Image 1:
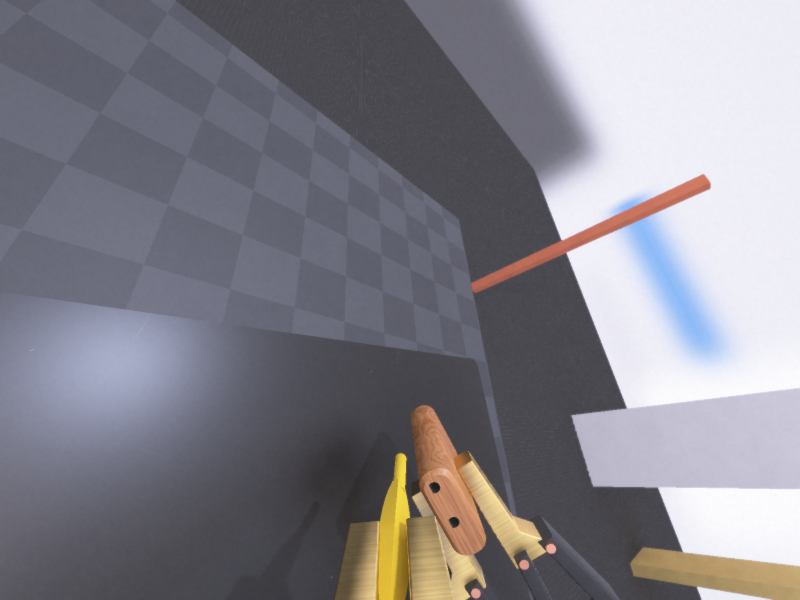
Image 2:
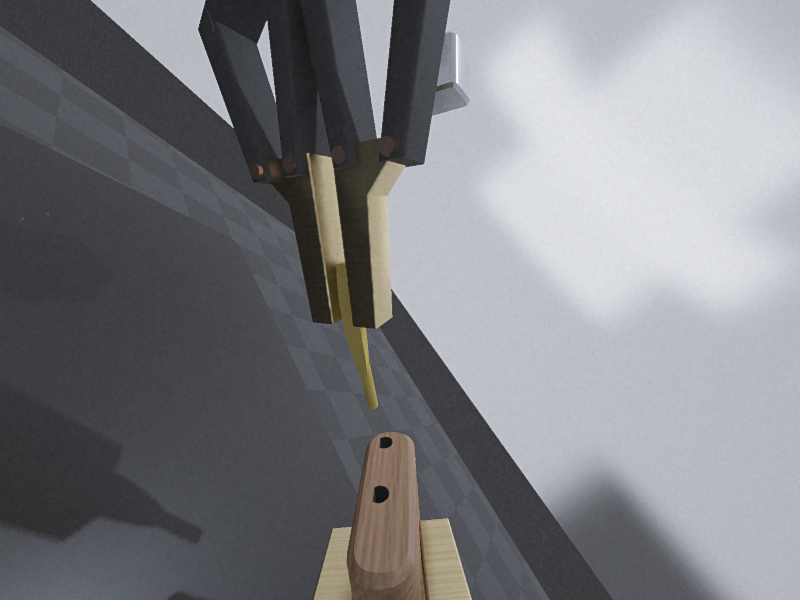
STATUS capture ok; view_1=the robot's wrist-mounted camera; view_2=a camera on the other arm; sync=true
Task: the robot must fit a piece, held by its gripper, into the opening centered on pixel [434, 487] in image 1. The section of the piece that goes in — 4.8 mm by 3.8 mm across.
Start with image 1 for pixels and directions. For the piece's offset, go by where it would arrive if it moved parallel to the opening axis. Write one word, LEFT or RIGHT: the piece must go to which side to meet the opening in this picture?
RIGHT
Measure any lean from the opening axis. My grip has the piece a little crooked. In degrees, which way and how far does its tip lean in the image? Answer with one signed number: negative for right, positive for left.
-5°
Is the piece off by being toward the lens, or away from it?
Toward the lens, 16 mm.
